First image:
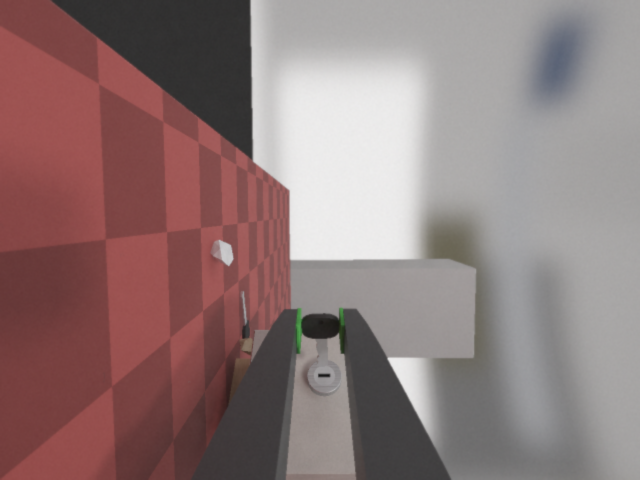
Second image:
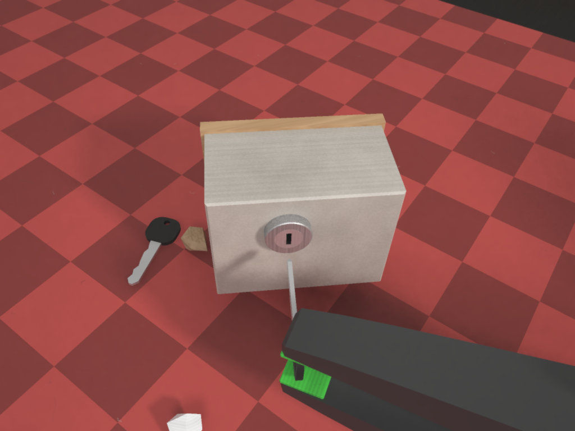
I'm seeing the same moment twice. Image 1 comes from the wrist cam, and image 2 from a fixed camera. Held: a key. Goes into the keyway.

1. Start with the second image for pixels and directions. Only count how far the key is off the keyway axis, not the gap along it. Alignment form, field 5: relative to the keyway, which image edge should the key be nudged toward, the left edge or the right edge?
Right edge
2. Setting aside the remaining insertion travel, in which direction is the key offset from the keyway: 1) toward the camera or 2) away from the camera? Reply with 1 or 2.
2
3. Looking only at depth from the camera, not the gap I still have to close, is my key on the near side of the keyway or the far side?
It's on the far side.
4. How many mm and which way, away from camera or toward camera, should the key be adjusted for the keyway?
1.2 mm toward the camera.
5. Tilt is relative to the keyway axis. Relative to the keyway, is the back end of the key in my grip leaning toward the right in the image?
No
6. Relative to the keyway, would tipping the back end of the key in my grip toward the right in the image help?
Yes
